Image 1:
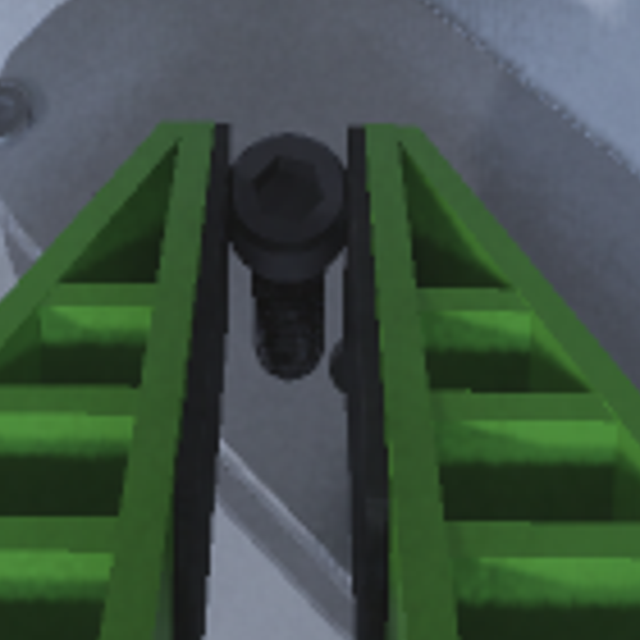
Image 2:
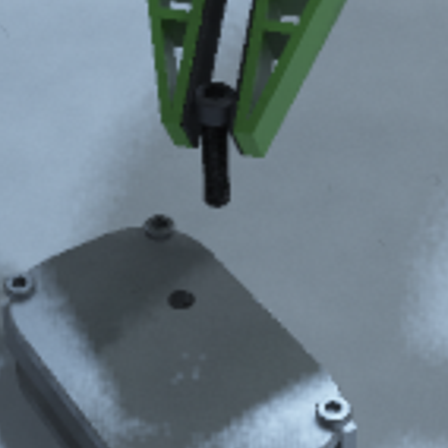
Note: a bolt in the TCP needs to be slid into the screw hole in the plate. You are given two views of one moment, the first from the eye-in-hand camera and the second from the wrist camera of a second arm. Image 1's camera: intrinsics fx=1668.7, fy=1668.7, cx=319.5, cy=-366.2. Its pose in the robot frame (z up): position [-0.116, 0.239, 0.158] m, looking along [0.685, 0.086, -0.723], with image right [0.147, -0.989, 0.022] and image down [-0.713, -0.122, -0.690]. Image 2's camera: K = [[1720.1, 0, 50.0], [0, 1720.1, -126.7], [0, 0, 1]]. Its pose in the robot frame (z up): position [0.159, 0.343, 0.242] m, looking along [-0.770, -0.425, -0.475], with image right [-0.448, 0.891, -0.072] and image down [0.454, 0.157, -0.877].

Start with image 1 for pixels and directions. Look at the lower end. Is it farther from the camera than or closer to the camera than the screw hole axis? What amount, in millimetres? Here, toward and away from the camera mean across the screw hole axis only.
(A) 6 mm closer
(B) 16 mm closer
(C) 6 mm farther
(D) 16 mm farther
A

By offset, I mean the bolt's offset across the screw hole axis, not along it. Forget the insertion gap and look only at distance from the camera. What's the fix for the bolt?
Move it away from the camera.
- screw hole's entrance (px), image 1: (360, 365)
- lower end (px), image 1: (289, 346)
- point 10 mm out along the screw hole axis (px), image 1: (365, 317)
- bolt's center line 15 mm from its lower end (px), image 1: (288, 255)
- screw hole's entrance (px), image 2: (181, 299)
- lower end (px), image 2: (216, 199)
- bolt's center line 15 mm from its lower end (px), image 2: (215, 134)
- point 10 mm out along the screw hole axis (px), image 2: (179, 258)
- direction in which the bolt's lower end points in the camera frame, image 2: [0.06, 0.87, 0.49]
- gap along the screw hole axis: 20 mm
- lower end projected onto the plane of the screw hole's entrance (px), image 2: (219, 283)
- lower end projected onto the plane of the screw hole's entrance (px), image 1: (286, 443)

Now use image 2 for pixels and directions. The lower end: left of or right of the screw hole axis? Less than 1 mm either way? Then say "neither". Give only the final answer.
right

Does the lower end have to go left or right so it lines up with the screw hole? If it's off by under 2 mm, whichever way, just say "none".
left
